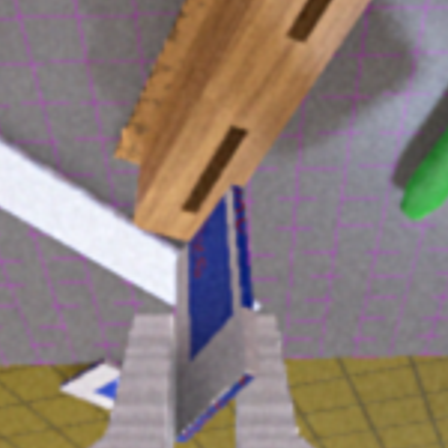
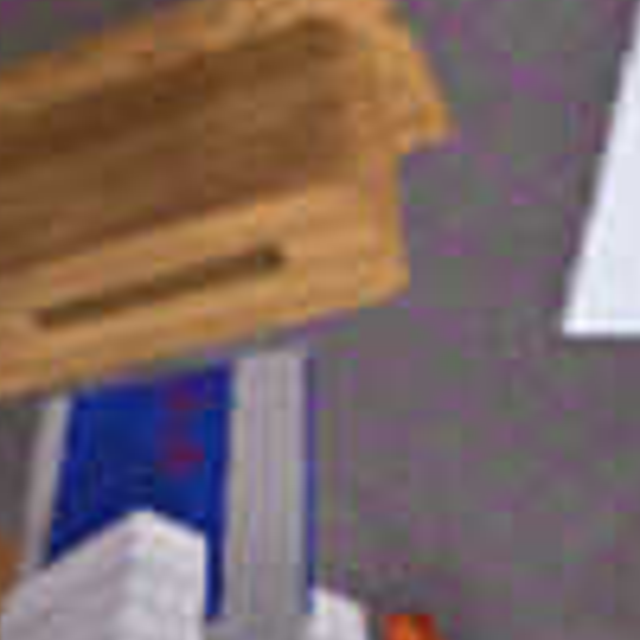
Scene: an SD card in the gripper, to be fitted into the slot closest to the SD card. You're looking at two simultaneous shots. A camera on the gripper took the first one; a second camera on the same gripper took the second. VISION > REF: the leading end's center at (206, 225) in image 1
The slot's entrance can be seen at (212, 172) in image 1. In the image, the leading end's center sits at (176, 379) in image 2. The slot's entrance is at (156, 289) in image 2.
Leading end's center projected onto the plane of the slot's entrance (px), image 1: (207, 181)
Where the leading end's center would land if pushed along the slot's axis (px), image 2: (182, 282)
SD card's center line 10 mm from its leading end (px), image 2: (167, 483)

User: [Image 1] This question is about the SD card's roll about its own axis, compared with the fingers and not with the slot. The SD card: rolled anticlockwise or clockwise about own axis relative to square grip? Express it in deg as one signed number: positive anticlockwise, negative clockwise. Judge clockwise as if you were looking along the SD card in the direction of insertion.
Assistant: -26
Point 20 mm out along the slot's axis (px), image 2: (141, 488)
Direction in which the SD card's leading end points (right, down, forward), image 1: [-0.05, -0.64, 0.76]
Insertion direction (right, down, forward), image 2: [0.03, -0.66, 0.75]

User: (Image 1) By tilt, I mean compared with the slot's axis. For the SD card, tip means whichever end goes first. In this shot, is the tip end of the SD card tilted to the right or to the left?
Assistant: It's tilted to the left.

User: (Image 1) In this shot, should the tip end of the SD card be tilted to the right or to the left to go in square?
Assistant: It should be tilted to the right.

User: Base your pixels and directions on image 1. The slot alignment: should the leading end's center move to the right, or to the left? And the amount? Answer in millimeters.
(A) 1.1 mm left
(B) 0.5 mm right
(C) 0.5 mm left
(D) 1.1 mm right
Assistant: D
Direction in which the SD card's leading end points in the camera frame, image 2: [0.05, -0.64, 0.77]

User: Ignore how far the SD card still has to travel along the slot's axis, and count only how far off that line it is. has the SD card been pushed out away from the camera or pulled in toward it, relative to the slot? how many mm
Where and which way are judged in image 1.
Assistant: pushed out away from the camera, 2.4 mm

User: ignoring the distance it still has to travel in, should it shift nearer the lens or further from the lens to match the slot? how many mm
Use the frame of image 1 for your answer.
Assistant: nearer the lens, 2.4 mm

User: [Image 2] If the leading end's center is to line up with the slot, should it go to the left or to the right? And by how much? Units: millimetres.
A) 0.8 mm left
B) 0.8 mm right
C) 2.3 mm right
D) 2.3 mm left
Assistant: D

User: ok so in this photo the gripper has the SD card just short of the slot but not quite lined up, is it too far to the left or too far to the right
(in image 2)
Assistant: too far to the right
